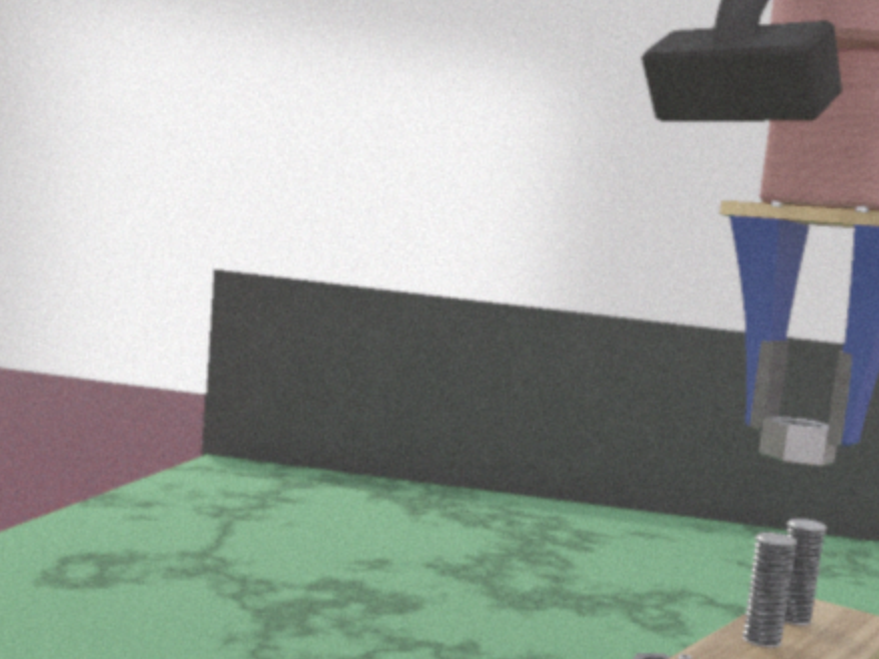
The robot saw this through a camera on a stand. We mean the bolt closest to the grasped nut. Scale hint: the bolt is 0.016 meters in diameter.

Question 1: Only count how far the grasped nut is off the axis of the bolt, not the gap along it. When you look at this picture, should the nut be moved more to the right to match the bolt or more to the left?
left
